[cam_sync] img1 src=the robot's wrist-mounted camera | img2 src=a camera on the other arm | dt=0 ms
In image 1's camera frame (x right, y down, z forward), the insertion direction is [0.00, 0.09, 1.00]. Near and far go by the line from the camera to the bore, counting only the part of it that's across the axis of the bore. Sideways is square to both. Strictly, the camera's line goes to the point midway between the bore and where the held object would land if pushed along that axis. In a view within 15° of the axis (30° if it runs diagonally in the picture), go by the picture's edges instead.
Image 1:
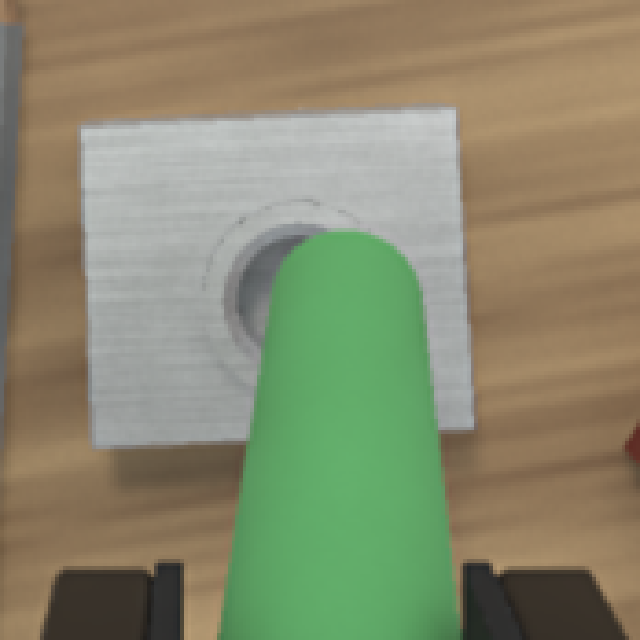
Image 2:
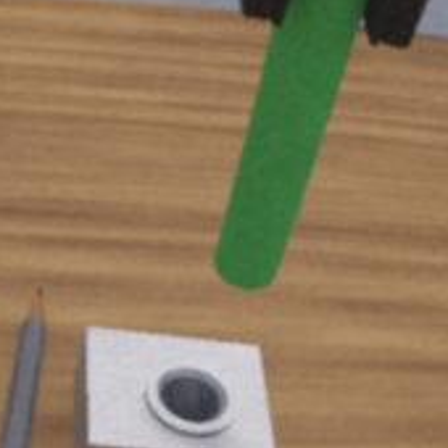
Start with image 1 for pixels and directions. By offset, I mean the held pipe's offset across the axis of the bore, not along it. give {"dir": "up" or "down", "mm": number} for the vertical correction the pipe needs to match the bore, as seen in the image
{"dir": "down", "mm": 5.1}
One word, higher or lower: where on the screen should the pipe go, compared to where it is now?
lower
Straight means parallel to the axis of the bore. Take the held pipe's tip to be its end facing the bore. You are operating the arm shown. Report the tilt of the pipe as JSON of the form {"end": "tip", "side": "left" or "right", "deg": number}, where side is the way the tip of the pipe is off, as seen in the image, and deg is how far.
{"end": "tip", "side": "right", "deg": 5}
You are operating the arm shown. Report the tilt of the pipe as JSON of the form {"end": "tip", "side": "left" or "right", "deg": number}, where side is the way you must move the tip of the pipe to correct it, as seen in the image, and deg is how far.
{"end": "tip", "side": "left", "deg": 5}
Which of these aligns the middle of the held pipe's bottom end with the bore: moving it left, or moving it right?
Left
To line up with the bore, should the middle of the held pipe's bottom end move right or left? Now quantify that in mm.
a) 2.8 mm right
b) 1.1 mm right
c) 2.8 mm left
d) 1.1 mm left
c
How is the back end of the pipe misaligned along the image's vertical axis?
Tilted down
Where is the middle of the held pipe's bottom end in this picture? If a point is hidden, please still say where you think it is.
(346, 304)
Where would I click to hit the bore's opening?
(300, 301)
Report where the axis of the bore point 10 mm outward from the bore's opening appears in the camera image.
(304, 312)
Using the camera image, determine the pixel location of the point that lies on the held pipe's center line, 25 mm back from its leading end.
(344, 395)
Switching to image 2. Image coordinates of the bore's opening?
(192, 394)
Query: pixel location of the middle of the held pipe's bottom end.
(245, 263)
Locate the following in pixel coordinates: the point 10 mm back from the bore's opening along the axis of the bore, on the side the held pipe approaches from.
(202, 368)
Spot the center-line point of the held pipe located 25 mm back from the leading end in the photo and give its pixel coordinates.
(267, 191)
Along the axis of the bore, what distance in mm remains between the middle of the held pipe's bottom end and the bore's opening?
40.8 mm
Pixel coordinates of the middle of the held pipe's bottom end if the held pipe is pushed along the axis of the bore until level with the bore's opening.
(202, 381)
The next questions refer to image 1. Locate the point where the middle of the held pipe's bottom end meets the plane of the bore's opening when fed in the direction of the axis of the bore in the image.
(322, 258)
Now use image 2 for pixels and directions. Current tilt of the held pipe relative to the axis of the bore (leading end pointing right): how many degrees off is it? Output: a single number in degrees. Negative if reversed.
1
